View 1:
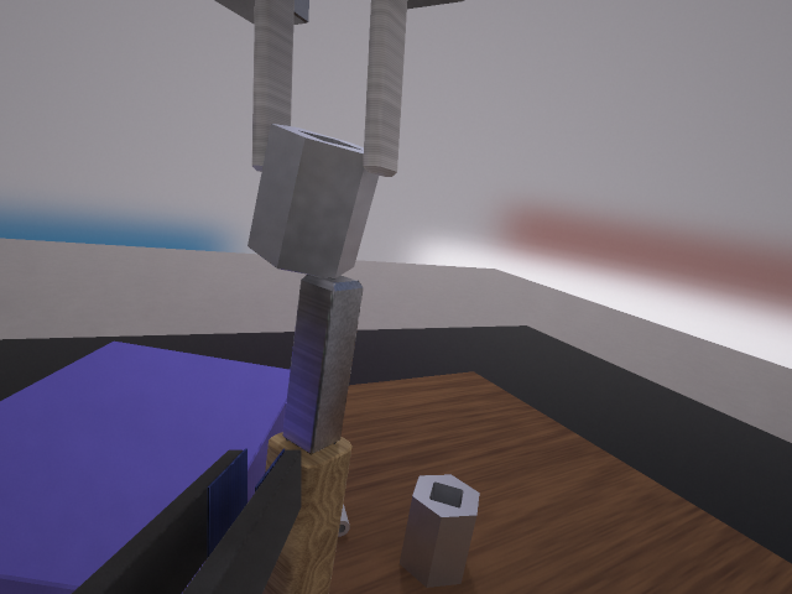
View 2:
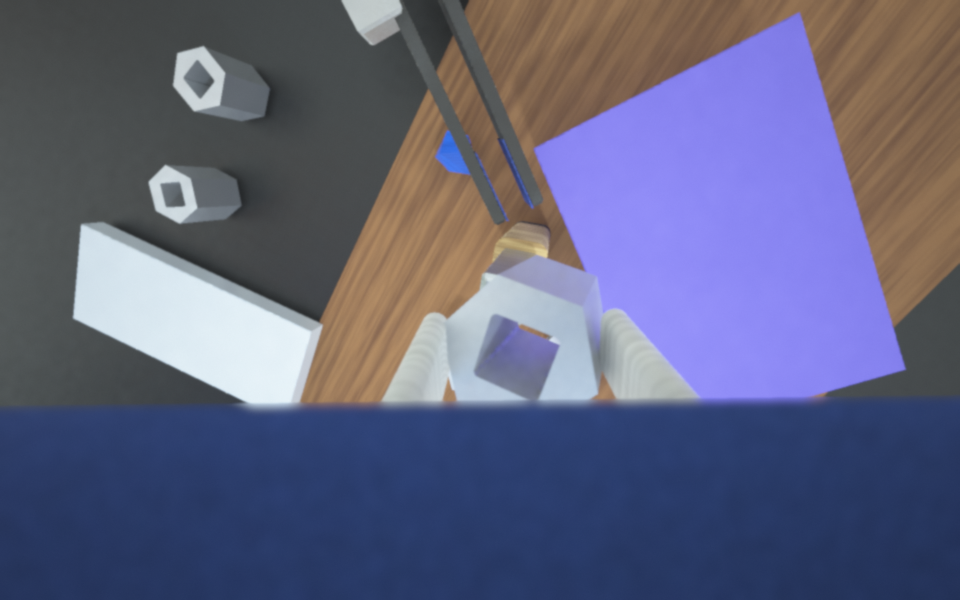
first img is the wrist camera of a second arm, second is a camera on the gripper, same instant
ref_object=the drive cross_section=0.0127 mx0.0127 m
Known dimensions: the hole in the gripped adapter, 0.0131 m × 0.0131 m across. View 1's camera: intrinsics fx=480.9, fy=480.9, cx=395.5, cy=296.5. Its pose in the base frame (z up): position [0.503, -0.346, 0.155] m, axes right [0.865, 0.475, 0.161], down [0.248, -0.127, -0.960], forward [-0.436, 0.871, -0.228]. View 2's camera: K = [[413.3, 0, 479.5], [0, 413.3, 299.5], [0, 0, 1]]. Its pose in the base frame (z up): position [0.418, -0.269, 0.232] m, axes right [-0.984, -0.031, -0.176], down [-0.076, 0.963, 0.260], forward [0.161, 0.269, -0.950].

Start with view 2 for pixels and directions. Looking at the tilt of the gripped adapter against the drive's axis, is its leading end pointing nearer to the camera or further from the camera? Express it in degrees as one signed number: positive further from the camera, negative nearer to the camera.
0

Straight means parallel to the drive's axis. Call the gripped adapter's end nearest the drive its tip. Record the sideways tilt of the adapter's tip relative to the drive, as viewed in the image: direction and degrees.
Right, 10°

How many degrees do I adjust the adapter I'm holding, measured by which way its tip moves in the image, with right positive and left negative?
-10°

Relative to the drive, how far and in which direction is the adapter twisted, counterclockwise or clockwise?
It's twisted 7° clockwise.
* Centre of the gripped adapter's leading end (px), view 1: (302,257)
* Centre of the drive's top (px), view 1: (333,277)
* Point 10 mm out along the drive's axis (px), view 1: (338,241)
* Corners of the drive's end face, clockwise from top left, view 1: (305,274), (332,272), (360,281), (334,283)
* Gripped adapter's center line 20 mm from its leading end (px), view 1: (318,189)
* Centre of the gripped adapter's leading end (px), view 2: (548,314)
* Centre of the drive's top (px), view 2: (501,301)
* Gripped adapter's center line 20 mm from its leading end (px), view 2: (531,336)
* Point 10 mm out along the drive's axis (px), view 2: (495,312)
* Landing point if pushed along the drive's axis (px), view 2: (548,311)
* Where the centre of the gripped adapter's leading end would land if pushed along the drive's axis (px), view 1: (301,267)

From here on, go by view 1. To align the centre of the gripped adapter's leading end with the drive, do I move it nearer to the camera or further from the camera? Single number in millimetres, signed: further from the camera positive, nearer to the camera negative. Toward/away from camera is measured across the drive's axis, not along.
-8.8
